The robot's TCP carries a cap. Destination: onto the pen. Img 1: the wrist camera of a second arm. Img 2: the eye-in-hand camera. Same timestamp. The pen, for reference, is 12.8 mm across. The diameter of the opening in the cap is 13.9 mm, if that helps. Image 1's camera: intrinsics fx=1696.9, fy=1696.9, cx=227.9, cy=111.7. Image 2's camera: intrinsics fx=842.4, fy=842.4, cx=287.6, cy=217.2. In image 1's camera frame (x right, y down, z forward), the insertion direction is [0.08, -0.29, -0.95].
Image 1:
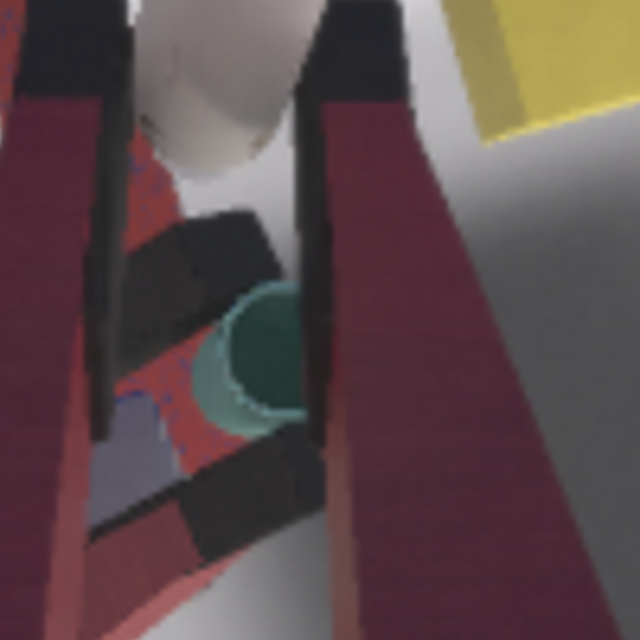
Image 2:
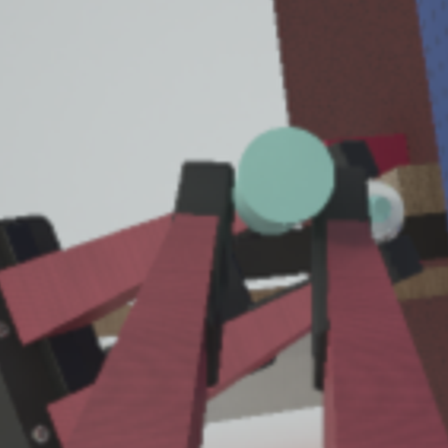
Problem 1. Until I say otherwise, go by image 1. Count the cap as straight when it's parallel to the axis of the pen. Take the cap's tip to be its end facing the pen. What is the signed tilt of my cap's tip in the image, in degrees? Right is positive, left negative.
1.6°
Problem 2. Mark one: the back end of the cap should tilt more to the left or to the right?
right
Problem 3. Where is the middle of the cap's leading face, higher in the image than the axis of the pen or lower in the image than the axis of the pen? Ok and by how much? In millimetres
Lower, 21.7 mm
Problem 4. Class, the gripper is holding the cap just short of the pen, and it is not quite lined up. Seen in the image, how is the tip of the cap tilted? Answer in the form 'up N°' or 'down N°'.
down 3.6°
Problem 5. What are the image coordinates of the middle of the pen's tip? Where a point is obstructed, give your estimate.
[196, 151]
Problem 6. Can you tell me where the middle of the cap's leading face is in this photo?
[287, 349]
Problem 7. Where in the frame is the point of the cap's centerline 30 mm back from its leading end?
[256, 371]
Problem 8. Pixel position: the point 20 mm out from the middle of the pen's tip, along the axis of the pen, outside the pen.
[187, 194]
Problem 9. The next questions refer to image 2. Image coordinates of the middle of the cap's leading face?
[270, 196]
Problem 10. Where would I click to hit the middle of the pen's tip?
[382, 206]
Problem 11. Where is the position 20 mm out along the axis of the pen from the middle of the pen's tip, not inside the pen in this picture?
[395, 198]
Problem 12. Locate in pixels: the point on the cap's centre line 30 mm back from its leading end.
[281, 181]
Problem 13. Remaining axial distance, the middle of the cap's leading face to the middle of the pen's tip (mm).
Can't tell exactly from this far: about 0 to 11 mm. A closer look would help.
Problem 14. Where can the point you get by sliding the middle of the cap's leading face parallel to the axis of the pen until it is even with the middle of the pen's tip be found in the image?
[271, 199]
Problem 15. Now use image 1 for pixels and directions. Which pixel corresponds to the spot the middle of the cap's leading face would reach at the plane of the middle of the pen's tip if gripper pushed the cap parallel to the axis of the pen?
[293, 340]
